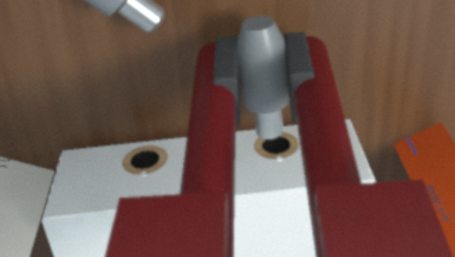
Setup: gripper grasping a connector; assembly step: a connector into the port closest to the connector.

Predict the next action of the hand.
Tilt the connector's rear end 2° to the right, pivoting on its leading end. Move the connector 2.0 mm to the right and 1.8 mm further from the camera. Then push it straight in.
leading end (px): (269, 133)
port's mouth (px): (276, 144)
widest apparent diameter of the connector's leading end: 19 px
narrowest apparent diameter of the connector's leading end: 12 px
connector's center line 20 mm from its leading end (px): (264, 85)
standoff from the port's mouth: 6.5 mm
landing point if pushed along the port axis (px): (270, 148)
